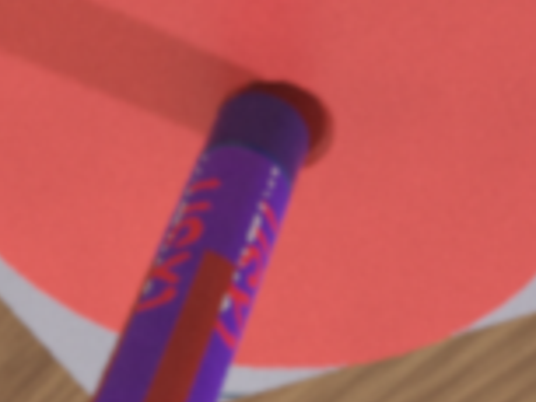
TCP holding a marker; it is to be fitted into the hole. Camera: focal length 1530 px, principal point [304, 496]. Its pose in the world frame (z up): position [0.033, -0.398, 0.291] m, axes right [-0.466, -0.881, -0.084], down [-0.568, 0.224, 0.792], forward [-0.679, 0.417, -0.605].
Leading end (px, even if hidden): [262, 131]
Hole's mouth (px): [275, 127]
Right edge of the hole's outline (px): [325, 135]
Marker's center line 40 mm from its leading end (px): [176, 346]
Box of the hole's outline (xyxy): [225, 85, 325, 166]
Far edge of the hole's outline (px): [269, 166]
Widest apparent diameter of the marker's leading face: 81 px
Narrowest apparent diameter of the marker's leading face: 67 px
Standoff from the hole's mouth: 2 mm
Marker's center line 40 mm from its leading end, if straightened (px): [223, 381]
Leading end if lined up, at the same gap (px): [273, 139]
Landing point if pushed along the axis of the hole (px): [264, 119]
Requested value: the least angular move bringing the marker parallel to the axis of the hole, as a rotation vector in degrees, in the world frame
[3, -9, 0]
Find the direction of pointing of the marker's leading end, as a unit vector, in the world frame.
[-0.15, -0.05, -0.99]
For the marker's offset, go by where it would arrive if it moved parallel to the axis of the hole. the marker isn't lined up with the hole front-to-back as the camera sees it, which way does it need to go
back, away from the camera
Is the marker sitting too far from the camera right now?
No
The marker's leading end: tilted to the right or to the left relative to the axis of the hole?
Right
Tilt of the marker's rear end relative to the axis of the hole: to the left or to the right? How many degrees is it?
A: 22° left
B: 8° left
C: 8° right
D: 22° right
B
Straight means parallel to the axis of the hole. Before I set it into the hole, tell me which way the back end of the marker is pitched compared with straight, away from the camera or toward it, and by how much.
Toward the camera by 5°
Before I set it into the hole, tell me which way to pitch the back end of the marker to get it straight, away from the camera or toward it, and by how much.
Away from the camera by 5°
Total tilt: 9°
